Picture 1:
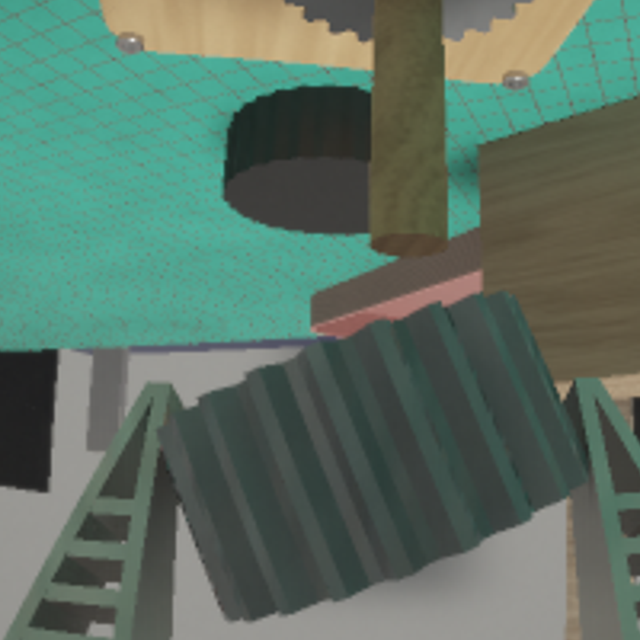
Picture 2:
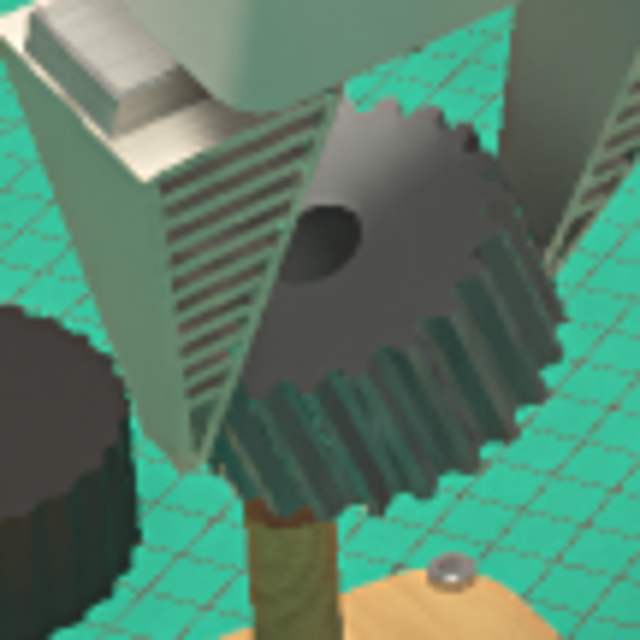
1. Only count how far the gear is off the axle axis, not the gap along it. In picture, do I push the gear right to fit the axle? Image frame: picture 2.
No

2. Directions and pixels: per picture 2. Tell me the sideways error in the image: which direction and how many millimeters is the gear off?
Right, 10.4 mm

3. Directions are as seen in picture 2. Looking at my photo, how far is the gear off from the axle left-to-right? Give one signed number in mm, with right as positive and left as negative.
+10.4 mm

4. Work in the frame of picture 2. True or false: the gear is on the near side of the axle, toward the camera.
True

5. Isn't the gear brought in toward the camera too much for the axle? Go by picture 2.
Yes

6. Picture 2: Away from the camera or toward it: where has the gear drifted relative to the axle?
Toward it

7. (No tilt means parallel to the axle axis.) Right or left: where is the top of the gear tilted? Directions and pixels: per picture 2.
left

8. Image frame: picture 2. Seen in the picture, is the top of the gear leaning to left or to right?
left

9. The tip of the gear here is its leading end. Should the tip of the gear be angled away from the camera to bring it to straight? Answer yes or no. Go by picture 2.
no
